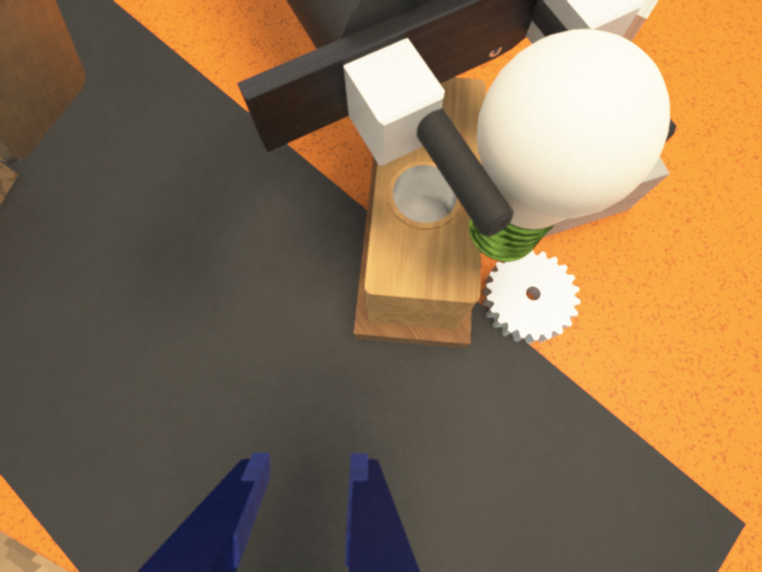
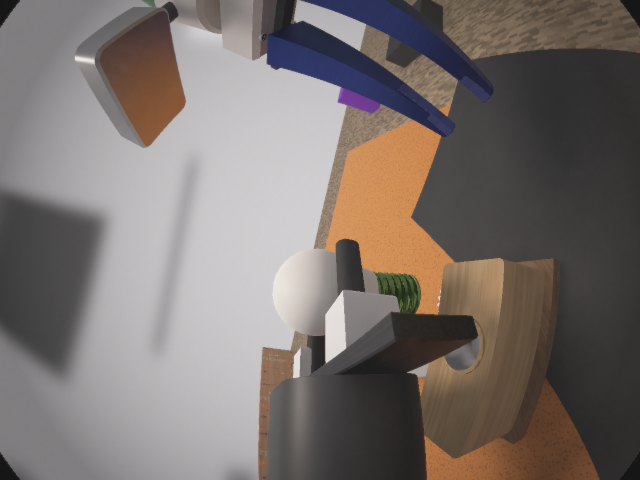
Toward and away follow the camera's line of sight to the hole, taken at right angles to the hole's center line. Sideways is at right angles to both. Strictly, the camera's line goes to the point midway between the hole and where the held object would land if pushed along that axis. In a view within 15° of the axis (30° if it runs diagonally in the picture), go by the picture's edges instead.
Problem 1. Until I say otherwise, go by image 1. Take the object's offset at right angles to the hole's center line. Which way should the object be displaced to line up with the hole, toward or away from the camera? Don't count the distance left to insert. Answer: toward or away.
away
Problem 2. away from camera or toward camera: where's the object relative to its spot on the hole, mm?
toward camera, 15 mm
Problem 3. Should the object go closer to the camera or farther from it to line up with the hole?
Farther
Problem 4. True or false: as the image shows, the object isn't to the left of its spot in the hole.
True
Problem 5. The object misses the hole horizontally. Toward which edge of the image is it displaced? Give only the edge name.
right
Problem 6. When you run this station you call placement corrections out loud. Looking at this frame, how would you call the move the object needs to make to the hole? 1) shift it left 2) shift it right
1
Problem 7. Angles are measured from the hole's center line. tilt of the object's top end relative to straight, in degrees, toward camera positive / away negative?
-5°
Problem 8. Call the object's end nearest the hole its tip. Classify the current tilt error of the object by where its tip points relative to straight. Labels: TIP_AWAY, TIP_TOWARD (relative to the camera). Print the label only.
TIP_TOWARD
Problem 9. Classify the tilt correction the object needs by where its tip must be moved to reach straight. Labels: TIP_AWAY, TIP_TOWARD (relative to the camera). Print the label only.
TIP_AWAY
